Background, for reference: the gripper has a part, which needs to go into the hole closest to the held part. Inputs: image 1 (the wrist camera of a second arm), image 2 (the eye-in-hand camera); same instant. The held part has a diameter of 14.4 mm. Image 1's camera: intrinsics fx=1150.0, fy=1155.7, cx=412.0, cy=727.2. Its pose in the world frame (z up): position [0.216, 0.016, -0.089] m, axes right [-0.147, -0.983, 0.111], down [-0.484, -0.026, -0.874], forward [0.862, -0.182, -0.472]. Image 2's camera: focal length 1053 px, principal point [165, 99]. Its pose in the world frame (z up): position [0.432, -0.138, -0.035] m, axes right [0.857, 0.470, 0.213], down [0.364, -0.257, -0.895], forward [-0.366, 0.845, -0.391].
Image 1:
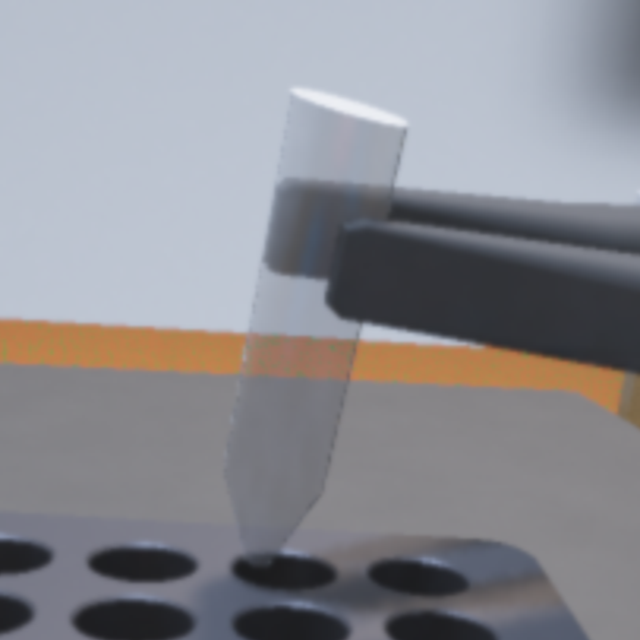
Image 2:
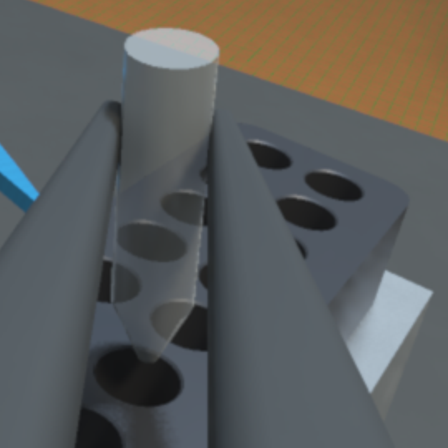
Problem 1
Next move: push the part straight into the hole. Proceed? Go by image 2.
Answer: Not yet. Swing the part's back end 7.8° right and 5.4° away from the camera, pivoting on its tip. Move the part 0.8 mm left and 4.1 mm towards the camera. Then push it straight in.
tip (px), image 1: [257, 560]
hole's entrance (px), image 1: [284, 569]
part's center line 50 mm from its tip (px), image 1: [330, 202]
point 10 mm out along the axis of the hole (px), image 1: [288, 504]
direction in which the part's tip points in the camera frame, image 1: [-0.25, 0.81, 0.52]
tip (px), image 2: [148, 355]
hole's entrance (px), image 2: [138, 374]
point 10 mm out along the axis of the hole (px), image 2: [150, 328]
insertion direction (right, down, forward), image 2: [-0.21, 0.90, 0.39]
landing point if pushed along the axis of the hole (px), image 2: [146, 362]
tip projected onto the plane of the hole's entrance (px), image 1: [256, 569]
